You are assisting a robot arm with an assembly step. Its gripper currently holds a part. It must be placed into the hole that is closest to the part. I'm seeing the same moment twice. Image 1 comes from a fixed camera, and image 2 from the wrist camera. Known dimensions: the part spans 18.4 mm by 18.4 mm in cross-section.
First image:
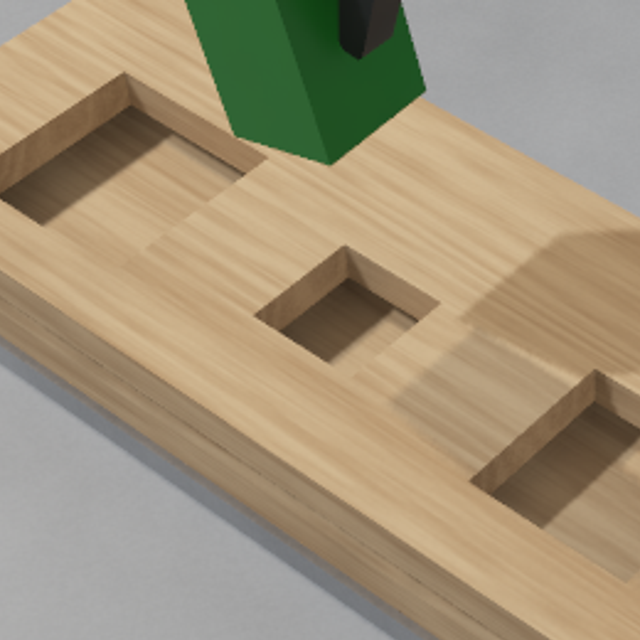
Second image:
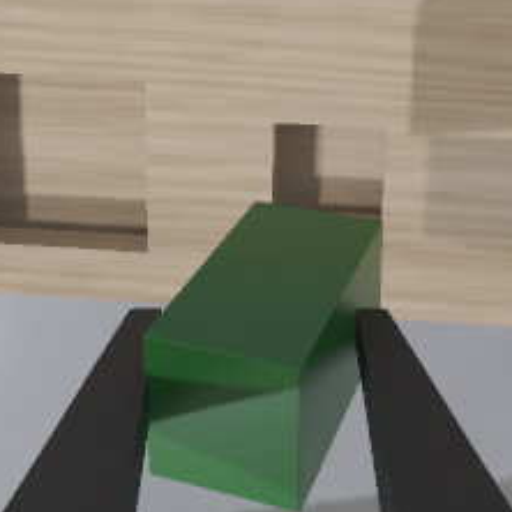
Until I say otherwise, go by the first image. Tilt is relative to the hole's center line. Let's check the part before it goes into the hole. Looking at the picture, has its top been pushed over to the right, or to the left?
Left

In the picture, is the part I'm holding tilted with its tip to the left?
No

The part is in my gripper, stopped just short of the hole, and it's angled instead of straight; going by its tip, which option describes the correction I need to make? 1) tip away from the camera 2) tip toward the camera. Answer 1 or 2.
1

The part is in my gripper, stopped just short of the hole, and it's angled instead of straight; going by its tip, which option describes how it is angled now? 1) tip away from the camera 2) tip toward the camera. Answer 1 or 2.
2

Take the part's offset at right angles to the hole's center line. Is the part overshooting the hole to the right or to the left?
right

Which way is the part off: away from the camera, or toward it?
away

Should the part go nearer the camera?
Yes
